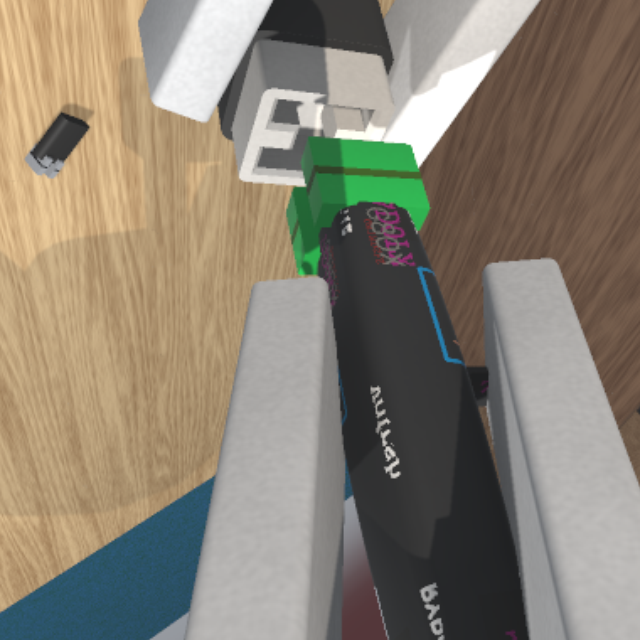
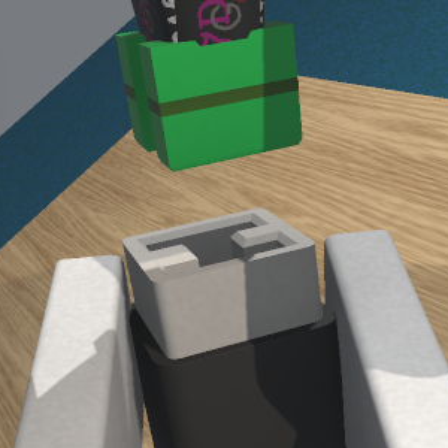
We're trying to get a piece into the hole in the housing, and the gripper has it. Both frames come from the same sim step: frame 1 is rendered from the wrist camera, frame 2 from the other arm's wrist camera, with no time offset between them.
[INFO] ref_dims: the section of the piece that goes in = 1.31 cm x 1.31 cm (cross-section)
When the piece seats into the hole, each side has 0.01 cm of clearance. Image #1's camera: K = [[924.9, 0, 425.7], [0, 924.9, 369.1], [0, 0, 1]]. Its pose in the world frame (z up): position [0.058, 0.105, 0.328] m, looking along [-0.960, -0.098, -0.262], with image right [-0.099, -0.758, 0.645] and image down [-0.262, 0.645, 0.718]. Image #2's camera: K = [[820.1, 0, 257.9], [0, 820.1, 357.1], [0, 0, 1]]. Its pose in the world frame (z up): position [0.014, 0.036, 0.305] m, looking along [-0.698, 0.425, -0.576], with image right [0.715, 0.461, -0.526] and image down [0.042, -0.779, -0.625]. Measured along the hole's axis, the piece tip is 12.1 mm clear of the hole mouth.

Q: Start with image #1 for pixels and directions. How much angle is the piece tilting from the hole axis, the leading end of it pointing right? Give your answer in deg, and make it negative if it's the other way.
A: -1

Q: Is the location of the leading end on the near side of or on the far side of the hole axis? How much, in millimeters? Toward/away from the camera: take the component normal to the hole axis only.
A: 6.8 mm to the near side

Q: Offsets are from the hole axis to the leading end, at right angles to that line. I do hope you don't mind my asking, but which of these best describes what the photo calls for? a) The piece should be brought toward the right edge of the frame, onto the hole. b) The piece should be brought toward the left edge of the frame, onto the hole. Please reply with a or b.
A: b

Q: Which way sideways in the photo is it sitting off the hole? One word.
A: right

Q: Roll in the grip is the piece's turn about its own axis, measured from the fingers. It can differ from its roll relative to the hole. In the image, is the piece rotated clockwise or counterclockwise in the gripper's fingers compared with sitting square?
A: clockwise

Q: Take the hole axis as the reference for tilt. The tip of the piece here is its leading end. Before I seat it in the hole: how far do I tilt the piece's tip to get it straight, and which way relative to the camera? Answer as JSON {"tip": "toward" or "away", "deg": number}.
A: {"tip": "toward", "deg": 3}

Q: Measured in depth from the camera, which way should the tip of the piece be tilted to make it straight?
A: Toward the camera
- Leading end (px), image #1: [346, 175]
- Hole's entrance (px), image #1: [315, 143]
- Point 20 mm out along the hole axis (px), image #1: [339, 262]
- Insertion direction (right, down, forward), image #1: [-0.21, -0.87, 0.44]
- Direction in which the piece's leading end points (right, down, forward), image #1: [-0.23, -0.85, 0.48]
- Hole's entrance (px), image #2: [213, 241]
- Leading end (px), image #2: [215, 144]
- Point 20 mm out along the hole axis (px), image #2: [183, 55]
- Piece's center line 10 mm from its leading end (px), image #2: [201, 37]
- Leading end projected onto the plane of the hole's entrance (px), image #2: [232, 259]
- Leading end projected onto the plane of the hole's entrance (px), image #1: [330, 104]
